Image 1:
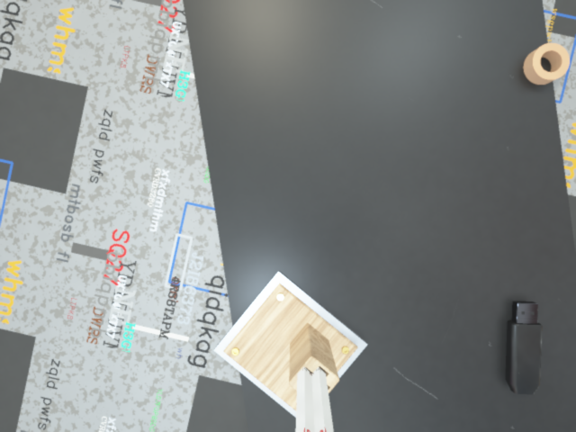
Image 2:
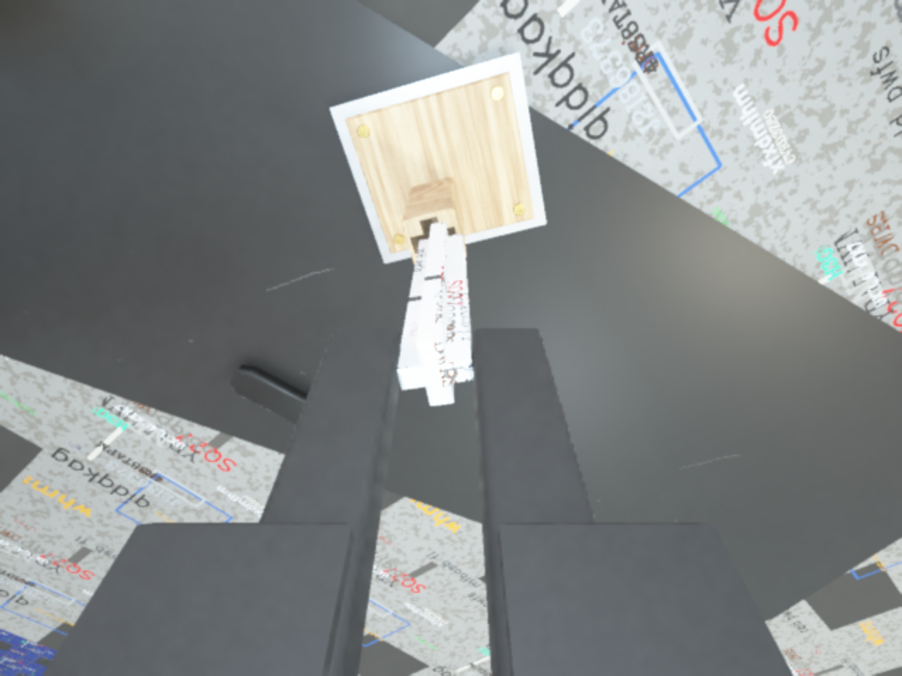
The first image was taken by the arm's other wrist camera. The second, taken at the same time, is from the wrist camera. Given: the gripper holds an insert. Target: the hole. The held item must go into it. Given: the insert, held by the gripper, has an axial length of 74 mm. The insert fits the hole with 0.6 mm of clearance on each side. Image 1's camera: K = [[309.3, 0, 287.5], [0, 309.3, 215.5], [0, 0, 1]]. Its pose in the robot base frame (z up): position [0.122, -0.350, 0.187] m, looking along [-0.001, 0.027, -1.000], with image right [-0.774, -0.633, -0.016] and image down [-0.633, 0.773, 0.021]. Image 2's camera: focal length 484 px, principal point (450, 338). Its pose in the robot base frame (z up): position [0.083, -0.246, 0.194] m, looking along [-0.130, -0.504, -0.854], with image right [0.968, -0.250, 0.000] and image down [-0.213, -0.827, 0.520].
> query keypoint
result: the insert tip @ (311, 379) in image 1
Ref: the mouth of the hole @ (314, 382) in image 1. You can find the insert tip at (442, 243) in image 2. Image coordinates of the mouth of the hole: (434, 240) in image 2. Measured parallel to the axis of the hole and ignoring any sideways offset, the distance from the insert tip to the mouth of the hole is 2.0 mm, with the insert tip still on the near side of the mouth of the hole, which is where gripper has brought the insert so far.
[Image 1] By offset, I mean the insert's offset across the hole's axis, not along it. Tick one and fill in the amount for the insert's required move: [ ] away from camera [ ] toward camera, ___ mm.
Away from camera, 2.2 mm
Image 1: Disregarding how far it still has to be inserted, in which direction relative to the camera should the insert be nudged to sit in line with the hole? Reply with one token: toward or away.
away
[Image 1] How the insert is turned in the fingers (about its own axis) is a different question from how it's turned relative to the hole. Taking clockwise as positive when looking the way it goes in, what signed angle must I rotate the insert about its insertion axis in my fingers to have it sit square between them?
9°
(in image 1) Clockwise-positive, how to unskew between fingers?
+9°
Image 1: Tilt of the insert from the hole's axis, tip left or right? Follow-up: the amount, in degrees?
Right, 2°
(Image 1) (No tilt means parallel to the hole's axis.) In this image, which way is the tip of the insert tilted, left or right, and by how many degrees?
Right, 2 degrees
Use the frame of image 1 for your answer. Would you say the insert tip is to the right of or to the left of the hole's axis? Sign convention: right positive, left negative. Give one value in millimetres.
-1.1
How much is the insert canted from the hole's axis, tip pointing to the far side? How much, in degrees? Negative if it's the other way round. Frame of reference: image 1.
-1
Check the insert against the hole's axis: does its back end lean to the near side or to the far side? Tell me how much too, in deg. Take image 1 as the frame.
Far side, 1°
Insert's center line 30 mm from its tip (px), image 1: (314, 429)
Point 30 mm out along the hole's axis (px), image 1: (320, 429)
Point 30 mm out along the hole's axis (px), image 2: (430, 280)
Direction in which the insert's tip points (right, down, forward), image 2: [0.00, -0.49, 0.87]
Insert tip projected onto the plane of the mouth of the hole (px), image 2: (442, 240)
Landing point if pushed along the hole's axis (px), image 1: (311, 377)
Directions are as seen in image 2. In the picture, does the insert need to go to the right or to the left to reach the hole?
It needs to go to the left.
